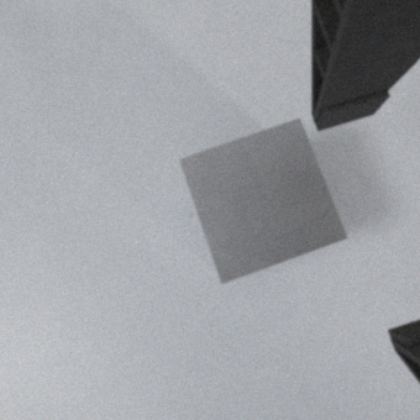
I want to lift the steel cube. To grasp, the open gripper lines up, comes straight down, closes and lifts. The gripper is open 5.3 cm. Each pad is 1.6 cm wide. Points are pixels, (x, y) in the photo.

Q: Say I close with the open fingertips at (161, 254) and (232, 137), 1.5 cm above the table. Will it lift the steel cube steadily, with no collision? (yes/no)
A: no
